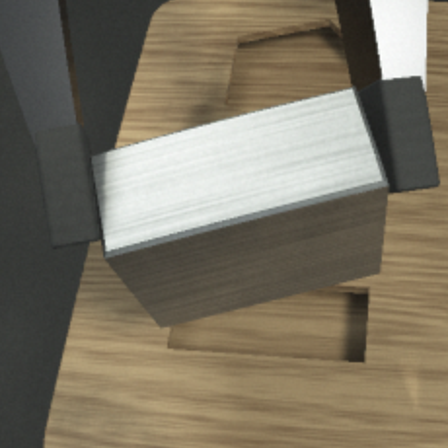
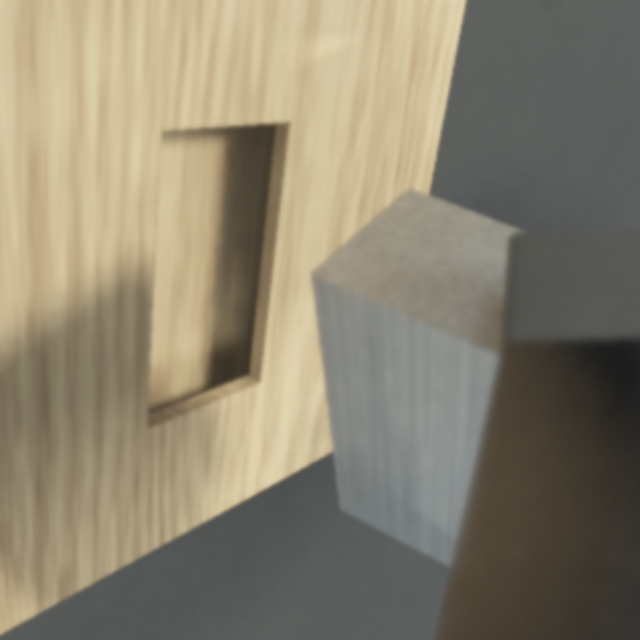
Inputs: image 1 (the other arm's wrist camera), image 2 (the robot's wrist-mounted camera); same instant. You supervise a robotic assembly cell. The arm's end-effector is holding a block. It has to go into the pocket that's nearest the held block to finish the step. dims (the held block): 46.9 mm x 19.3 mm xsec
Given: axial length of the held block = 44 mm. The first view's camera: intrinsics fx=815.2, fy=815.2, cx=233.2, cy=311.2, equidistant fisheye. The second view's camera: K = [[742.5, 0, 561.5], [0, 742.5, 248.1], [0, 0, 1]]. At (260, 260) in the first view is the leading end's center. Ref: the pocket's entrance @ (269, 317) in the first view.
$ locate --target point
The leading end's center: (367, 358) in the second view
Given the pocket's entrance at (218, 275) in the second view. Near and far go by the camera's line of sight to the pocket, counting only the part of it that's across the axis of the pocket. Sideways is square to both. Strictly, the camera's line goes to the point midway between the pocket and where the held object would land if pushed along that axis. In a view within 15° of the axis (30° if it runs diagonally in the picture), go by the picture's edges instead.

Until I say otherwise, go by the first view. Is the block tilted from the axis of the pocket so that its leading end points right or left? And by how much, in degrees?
right, 3°
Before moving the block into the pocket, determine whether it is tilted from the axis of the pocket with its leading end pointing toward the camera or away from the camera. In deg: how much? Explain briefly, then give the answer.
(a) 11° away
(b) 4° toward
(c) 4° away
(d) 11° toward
If it were straight, the block would be seen about 32° from end-on
It's seen about 21° from end-on
Its back end leans 32 - 21 = 11° toward the camera, so its leading end points away from the camera
Answer: a
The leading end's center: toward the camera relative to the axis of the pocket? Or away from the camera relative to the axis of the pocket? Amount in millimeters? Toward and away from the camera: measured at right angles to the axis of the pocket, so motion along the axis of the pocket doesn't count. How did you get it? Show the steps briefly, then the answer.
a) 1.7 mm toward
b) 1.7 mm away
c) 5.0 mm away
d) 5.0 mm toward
The first view: leading end at (260, 260), pocket at (269, 317)
The second view: leading end at (367, 358), pocket at (218, 275)
Let g be the gap along the axis, d the offset away from the first view's camera, and s the offset to the right in the first view
s ≈ 0.0 mm
In the first view it looks 12.3 mm out along the axis: 0.46 g + 0.89 d = 12.3
In the second view it looks 22.0 mm out along the axis: 0.71 g - 0.41 d - 0.58 s = 22.0
Solving: g = 30.0 mm, d = -1.7 mm
Answer: a
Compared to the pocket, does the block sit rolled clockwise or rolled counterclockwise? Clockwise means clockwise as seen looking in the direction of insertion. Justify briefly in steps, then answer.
Across its leading end, its midline runs from (157, 286) to (363, 234)
Matched to the pocket, that would run from (156, 254) to (367, 266)
So it's rolled about 19° counterclockwise
Answer: counterclockwise
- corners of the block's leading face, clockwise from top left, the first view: (149, 249), (352, 197), (375, 272), (164, 325)
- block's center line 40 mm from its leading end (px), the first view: (235, 176)
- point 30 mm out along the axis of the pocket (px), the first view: (259, 253)
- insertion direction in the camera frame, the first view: [0.11, 0.46, 0.88]
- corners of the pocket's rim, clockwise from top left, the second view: (161, 130), (290, 121), (260, 383), (147, 429)
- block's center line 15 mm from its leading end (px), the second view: (462, 401)
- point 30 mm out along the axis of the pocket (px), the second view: (357, 365)
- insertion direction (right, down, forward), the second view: [-0.82, -0.39, 0.42]
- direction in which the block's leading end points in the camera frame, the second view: [-0.90, -0.35, 0.25]
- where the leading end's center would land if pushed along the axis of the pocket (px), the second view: (229, 270)
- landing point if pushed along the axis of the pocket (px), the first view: (270, 324)
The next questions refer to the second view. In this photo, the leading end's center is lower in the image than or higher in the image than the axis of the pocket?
higher
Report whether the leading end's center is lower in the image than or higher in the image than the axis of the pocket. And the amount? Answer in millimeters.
higher, 1.5 mm
